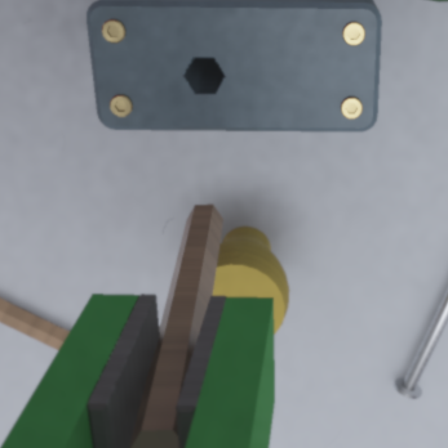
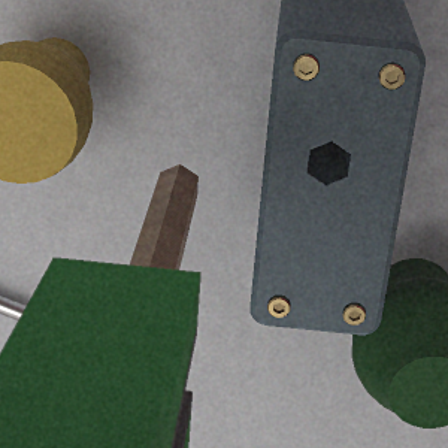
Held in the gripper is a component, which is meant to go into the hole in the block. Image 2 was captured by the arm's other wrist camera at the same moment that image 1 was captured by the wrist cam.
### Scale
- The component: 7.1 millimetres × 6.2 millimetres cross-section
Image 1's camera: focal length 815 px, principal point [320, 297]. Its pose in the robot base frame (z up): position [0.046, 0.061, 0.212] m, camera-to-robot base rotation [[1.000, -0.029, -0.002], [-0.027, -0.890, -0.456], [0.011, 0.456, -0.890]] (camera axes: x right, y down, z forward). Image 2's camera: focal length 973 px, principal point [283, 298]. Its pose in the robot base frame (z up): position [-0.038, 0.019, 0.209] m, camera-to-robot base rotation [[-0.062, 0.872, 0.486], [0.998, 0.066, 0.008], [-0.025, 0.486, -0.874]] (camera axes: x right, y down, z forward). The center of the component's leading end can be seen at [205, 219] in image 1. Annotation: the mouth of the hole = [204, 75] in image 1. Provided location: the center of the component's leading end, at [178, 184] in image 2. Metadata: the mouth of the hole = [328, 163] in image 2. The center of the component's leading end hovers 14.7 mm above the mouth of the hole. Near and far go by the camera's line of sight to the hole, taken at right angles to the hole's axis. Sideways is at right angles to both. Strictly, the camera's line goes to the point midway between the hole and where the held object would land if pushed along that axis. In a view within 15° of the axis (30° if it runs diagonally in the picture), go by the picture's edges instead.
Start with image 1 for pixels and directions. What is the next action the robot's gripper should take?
Swing the component's tail end 2.2° to the left, pivoting on its tip. Shift the component 10.3 mm to the left and 22.4 mm nearer to the camera. Then push it straight in.
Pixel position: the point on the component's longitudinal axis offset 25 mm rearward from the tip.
[194, 273]
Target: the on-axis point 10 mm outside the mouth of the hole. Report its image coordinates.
[198, 87]
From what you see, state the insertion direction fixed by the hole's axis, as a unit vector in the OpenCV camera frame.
[-0.01, -0.46, 0.89]
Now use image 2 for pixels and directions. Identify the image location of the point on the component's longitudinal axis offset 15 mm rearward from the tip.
[166, 226]
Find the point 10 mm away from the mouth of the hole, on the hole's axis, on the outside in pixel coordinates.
[329, 185]
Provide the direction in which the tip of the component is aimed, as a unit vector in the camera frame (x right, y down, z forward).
[0.03, -0.52, 0.85]
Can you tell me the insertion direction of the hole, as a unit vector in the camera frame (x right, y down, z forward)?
[0.03, -0.49, 0.87]
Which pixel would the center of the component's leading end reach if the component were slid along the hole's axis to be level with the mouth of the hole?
[188, 152]
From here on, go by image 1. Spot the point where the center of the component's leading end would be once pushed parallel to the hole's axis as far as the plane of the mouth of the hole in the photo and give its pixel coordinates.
[213, 193]
